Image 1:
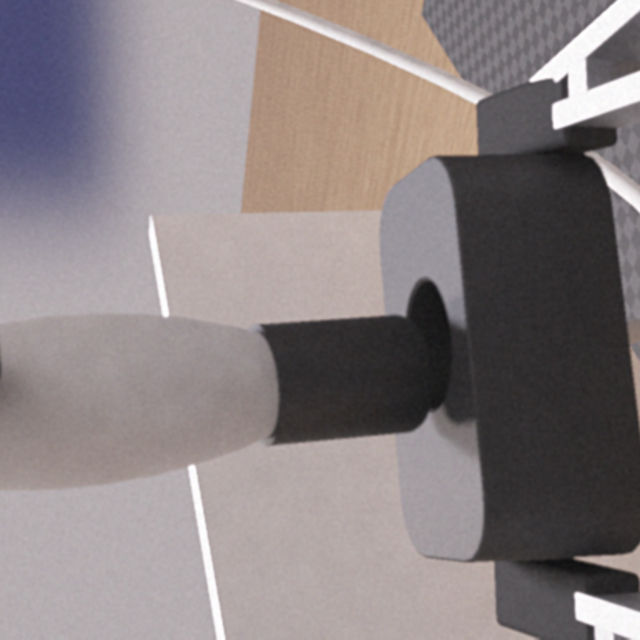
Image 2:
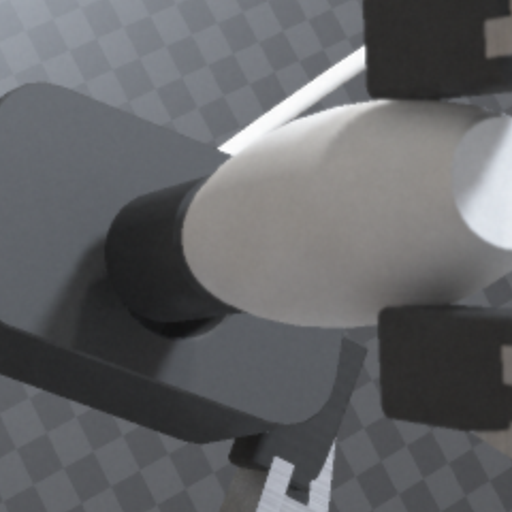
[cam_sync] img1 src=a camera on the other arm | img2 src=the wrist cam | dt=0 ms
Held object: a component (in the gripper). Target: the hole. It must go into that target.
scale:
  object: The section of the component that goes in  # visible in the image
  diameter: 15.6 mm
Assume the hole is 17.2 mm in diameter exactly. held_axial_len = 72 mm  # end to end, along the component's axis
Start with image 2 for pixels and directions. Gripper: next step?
Swing the component's back end 3.7° toward the top of the picture and 7.0° to the far side, pivoting on its tip. Move the component 1.7 mm toward the bottom of the picture and 3.4 mm to the far side. Then push it straight in.
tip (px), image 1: (406, 373)
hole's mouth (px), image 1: (427, 344)
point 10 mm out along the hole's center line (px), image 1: (354, 346)
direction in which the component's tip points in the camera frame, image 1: [0.97, -0.05, 0.25]
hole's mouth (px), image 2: (177, 267)
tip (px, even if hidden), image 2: (162, 257)
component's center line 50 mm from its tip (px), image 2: (376, 211)
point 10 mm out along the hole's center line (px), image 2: (219, 251)
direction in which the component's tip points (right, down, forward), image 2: [-0.24, 0.20, 0.95]
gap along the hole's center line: 3.5 mm
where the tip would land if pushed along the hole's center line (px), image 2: (149, 262)
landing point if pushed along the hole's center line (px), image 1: (431, 372)

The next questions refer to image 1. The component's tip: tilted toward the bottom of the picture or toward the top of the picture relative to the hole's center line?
up

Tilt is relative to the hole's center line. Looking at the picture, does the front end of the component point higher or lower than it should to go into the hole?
higher

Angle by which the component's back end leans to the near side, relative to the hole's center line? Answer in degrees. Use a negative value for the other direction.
7.5
